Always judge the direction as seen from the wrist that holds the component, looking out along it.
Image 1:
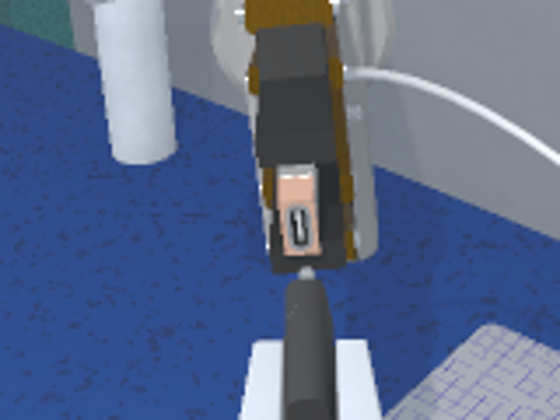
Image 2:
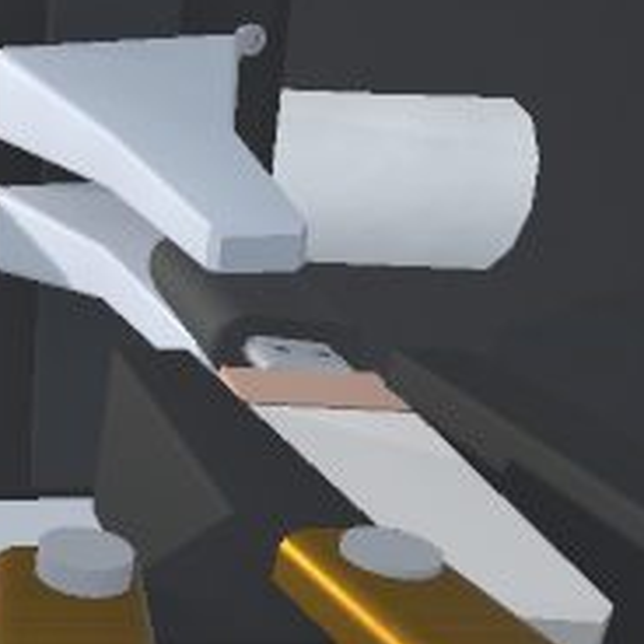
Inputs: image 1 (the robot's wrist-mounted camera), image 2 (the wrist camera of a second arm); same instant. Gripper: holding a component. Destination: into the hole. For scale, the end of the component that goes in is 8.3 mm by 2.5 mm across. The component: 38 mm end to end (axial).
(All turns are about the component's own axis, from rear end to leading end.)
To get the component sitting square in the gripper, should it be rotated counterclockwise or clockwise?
clockwise
